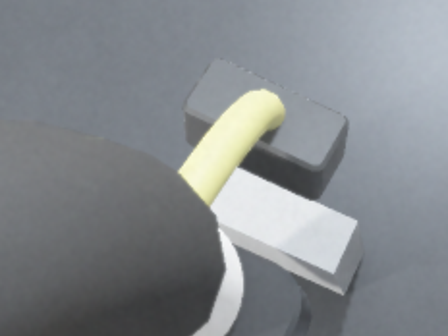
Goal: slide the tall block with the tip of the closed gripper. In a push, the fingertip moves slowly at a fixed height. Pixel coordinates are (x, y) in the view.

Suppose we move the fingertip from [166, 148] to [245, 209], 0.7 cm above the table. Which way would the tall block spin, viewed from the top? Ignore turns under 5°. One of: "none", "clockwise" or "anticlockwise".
none
